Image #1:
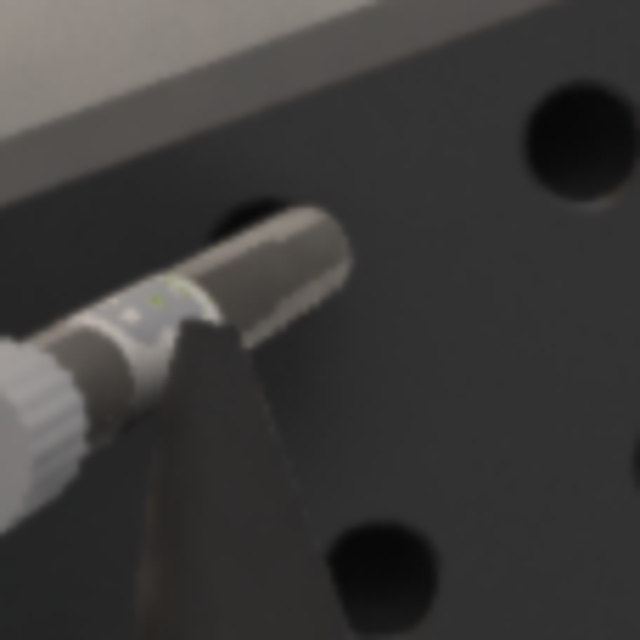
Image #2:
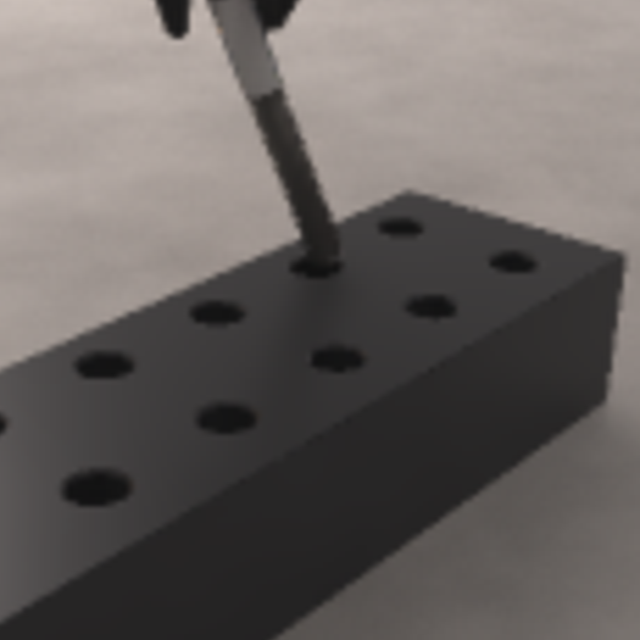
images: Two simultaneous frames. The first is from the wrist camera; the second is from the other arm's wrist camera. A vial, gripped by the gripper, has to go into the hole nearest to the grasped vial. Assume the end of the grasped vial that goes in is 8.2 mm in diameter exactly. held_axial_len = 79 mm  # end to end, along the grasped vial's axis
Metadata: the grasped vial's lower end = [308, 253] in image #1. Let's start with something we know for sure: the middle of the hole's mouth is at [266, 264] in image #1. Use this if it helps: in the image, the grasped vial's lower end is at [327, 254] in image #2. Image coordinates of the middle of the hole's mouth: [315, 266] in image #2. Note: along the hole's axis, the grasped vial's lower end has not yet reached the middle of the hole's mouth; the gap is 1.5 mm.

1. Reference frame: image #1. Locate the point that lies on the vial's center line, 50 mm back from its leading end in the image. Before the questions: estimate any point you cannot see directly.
[119, 361]
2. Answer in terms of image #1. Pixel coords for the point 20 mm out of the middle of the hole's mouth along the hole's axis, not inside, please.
[286, 318]
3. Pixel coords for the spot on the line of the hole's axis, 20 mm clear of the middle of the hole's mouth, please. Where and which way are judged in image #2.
[316, 174]
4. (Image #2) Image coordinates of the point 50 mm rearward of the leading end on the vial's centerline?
[242, 33]
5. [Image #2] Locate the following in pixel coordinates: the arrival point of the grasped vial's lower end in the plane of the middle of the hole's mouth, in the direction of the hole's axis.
[327, 261]
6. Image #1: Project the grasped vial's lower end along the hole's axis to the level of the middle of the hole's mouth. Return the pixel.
[306, 249]
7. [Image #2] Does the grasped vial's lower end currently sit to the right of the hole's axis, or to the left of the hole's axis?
Right
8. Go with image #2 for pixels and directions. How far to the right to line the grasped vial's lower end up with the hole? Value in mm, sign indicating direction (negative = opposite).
-2
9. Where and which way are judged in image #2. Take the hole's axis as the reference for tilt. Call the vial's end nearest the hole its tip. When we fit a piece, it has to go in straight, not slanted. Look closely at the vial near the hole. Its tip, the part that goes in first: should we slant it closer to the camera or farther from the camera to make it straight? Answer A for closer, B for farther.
A
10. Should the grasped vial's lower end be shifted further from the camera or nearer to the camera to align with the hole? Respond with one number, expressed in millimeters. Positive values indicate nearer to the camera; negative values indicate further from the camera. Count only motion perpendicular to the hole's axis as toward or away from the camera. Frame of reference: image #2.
3
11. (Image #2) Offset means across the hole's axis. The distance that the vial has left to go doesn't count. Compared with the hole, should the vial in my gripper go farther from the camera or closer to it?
It should go closer to the camera.
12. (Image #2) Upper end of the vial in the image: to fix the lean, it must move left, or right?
right
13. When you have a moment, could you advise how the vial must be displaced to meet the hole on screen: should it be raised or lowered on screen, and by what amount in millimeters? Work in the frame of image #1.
Lowered, 1 mm
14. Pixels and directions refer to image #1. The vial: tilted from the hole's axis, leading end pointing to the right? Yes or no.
Yes
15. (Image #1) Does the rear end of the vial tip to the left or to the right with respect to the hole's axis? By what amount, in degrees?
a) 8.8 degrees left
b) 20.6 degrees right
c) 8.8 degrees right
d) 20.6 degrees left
d
